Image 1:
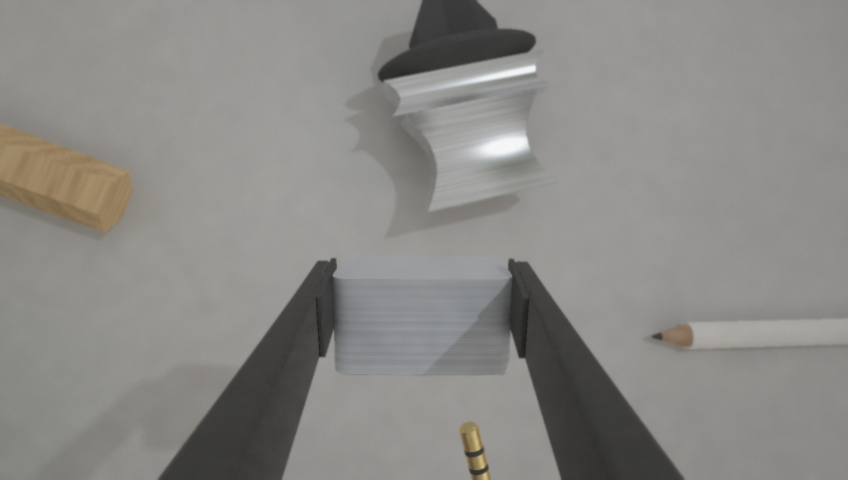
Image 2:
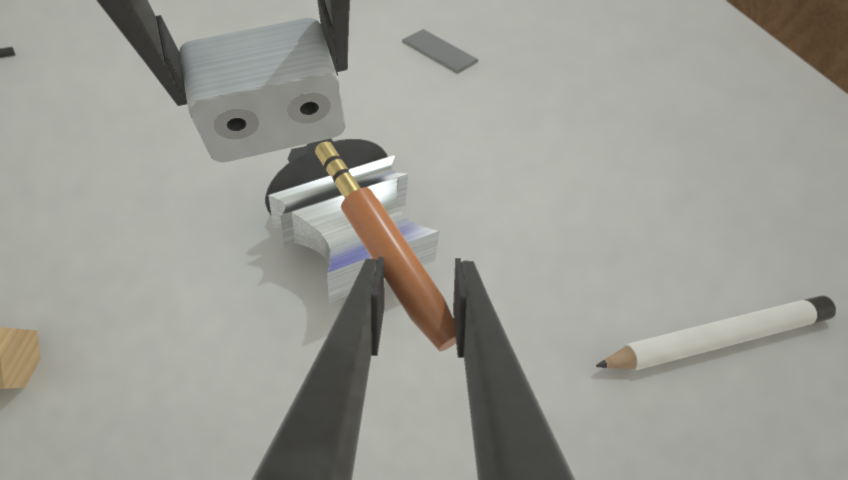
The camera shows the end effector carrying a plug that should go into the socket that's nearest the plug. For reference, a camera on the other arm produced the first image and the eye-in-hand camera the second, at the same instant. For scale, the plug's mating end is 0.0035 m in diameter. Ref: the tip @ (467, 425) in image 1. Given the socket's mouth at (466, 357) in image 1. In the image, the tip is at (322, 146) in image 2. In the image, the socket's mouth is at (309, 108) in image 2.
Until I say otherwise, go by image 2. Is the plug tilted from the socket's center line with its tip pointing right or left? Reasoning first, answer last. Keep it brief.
Tip at (322, 146)
30 mm back along its center line: (401, 268)
If it were straight, that would be at (360, 283)
The difference has a component of 43.3 px right
At about 5.9 px/mm, that's 43.3 / 5.9 = 7.3 mm
Its tail end leans asin(7.3 / 30) = 14° that way, so its tip points left
So: Left
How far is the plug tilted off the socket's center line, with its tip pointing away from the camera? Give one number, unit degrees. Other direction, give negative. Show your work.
If it were straight, the plug would be seen about 52° from end-on
It's seen about 54° from end-on
Its tail end leans 54 - 52 = 2° away from the camera, so its tip points towards the camera
So: -2
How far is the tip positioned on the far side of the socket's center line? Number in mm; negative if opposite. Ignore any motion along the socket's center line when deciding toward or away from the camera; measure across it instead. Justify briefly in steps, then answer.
Image 2: tip at (322, 146), socket at (309, 108)
Image 1: tip at (467, 425), socket at (466, 357)
Let g be the gap along the axis, d the offset away from image 2's camera, and s the offset to the right in image 2
s ≈ 0.4 mm
In image 2 it looks 7.4 mm out along the axis: 0.74 g + 0.67 d = 7.4
In image 1 it looks 11.6 mm out along the axis: 0.94 g - 0.35 d - 0.01 s = 11.6
Solving: g = 11.7 mm, d = -1.8 mm
So: -1.8
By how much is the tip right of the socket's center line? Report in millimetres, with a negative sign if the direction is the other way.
0.4
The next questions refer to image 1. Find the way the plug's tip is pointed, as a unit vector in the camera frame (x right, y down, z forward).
[-0.24, -0.95, -0.17]
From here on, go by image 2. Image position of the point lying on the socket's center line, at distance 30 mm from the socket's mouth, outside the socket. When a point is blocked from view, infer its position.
(343, 232)
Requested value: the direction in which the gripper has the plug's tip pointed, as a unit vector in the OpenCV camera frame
[-0.51, -0.76, 0.40]
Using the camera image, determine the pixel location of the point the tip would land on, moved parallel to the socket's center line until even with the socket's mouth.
(309, 101)
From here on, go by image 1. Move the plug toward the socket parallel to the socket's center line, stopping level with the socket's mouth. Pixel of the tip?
(469, 361)
